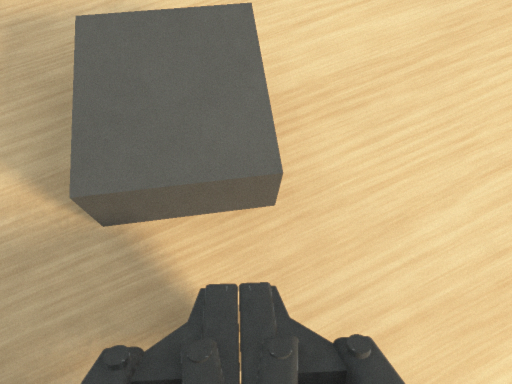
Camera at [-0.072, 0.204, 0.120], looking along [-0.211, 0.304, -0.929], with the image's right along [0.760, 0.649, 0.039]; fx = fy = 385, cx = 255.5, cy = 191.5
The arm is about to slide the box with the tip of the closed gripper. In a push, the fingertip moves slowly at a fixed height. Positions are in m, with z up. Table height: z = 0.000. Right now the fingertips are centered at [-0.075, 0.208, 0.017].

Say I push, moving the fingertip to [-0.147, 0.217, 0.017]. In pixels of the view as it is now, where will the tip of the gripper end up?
[77, 134]

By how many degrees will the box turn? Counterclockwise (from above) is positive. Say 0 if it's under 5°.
-39
